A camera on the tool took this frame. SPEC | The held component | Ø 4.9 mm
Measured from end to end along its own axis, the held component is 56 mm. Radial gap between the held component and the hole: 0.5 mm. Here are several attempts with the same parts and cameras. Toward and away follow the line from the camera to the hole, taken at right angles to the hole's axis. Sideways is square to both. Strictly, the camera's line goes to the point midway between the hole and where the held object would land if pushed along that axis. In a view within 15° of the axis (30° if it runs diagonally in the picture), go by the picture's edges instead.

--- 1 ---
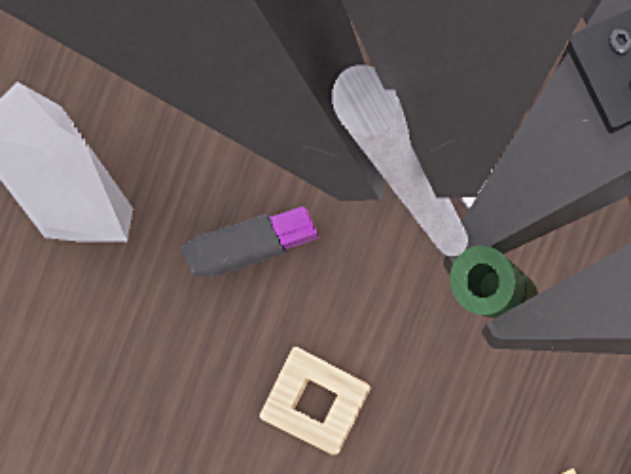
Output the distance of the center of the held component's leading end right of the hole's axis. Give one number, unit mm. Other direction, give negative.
-1.0
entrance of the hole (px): (482, 280)
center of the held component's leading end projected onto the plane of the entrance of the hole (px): (475, 256)

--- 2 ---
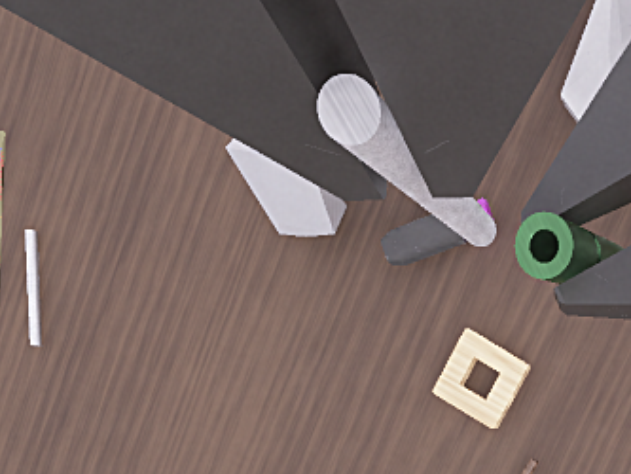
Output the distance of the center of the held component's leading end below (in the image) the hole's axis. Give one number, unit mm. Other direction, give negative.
0.9
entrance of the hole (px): (543, 245)
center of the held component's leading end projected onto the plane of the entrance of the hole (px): (548, 252)

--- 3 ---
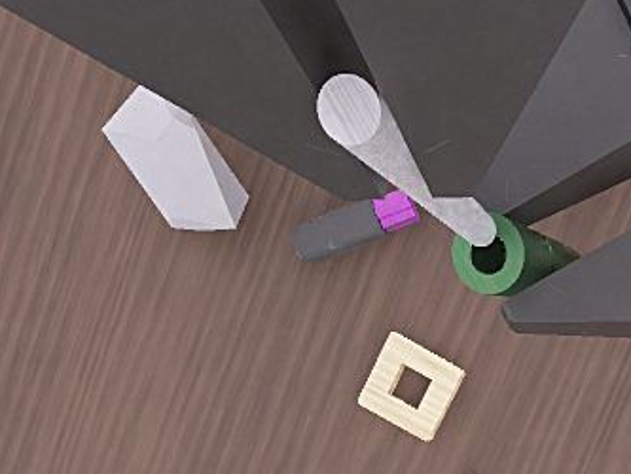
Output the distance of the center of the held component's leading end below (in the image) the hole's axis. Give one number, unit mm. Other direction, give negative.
-3.0
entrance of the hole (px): (487, 253)
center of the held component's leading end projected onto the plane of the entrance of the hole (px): (481, 230)
